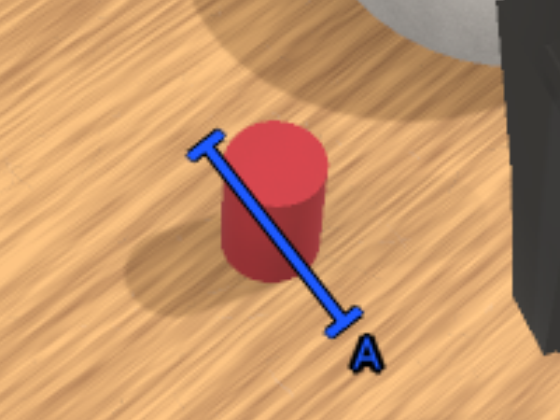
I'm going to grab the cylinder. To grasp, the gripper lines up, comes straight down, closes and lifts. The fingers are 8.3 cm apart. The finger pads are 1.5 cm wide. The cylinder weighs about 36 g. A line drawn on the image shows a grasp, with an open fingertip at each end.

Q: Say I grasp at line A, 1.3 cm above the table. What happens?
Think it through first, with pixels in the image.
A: Open fingertips: [205, 145] and [343, 322]
Way in: clear.
The fingers overlap it by 3.3 cm from their tips.
Width at the pads: 3.3 cm
Once gripped, the pads press on it head-on.
Weight: about 36 g
Center of mass: [273, 203], 0.2 cm horizontally from the middle of where it's gripped
The pads can hold that.
Answer: It's held firmly, and lifts cleanly.
